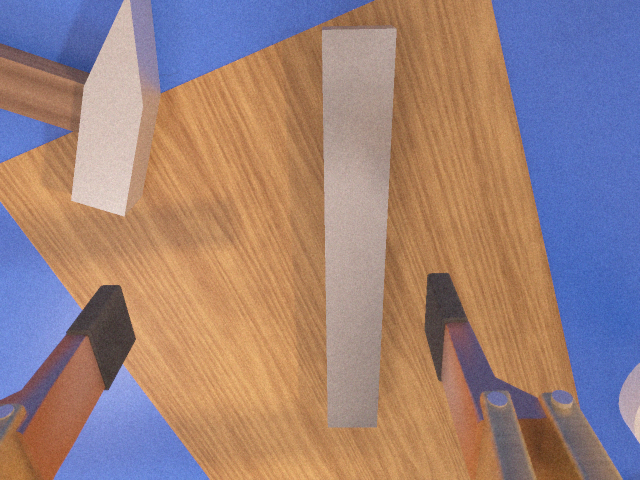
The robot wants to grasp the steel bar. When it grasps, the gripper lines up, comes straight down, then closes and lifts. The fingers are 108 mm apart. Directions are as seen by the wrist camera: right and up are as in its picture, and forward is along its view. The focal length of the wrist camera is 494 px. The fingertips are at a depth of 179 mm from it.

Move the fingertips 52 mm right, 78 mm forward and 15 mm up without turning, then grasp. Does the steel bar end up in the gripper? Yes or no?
Yes

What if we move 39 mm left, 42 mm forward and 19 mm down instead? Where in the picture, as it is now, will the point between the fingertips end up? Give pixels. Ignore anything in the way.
(197, 337)

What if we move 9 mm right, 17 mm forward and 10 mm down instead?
(301, 326)

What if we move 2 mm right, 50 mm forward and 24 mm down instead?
(288, 344)

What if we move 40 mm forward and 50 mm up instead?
(282, 183)

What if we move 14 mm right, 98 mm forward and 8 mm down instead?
(315, 298)

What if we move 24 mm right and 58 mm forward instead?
(335, 290)

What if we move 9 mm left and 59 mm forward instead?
(267, 291)
